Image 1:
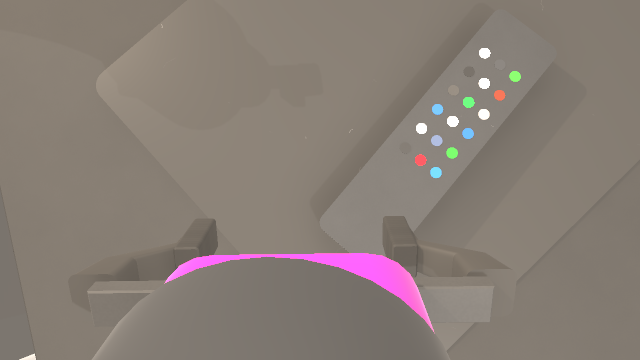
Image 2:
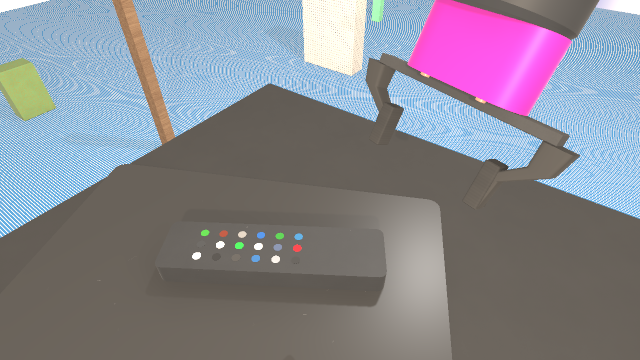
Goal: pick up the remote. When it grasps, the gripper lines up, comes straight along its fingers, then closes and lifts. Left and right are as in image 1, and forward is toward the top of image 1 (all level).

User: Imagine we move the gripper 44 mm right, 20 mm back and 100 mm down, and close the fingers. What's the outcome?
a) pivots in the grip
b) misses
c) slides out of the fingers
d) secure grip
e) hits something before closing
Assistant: b

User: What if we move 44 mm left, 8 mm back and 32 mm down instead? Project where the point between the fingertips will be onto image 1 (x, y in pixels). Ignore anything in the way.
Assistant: (205, 251)

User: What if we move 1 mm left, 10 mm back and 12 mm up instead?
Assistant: (293, 260)
